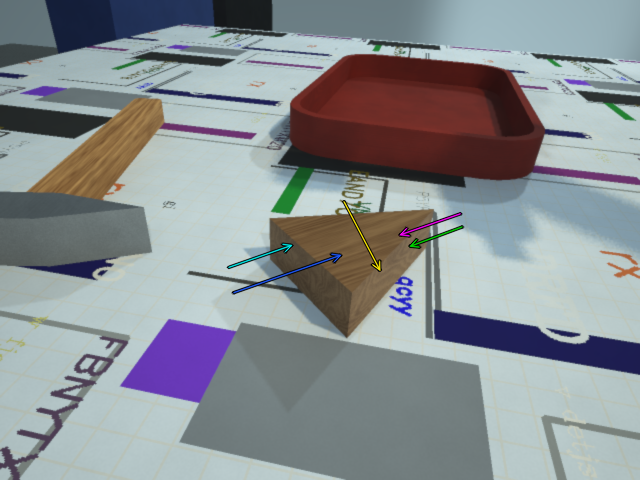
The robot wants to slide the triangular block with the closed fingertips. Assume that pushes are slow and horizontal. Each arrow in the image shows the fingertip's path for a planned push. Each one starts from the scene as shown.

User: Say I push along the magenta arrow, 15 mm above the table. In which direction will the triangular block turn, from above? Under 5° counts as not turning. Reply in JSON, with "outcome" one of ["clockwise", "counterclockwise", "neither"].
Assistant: {"outcome": "neither"}

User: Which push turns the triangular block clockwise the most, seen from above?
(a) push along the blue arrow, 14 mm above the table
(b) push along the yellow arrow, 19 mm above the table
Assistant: (b)

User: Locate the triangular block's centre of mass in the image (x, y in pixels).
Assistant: (351, 256)

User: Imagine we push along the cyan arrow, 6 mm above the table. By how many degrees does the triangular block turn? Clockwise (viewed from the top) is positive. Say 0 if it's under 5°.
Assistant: 37
